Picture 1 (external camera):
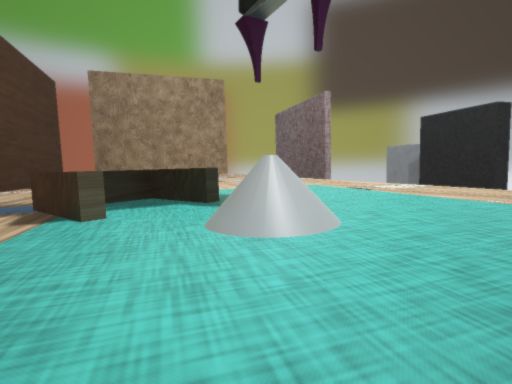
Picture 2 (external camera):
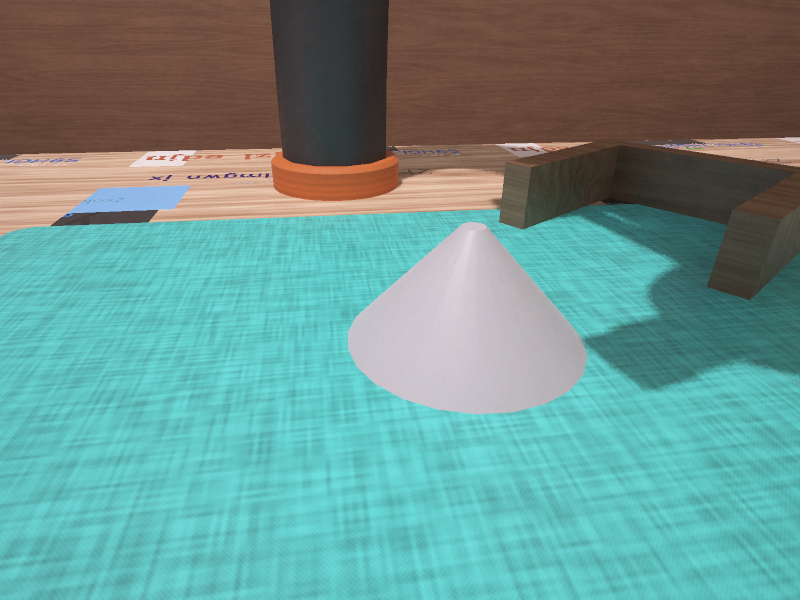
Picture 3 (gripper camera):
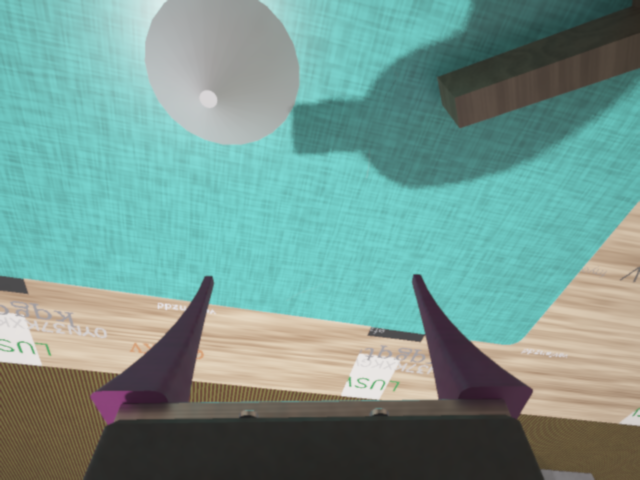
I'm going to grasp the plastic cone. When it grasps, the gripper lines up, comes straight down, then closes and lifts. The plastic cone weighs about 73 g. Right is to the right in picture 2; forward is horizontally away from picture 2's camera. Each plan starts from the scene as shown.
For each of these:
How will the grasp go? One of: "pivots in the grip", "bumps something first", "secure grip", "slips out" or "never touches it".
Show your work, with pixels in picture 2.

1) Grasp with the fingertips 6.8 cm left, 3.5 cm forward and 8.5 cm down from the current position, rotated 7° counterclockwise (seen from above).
Open fingertips: [345, 275] and [537, 235]
Their height above the table: 2.8 cm
Way in: clear.
The fingers overlap it by 0.8 cm from their tips.
They meet a corner or a slope.
That's too steep for friction to hold.
Answer: slips out

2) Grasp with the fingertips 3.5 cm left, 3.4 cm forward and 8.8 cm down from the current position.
Open fingertips: [444, 278] and [633, 247]
Their height above the table: 2.5 cm
Way in: a finger hits the plastic cone at [444, 252].
Answer: bumps something first
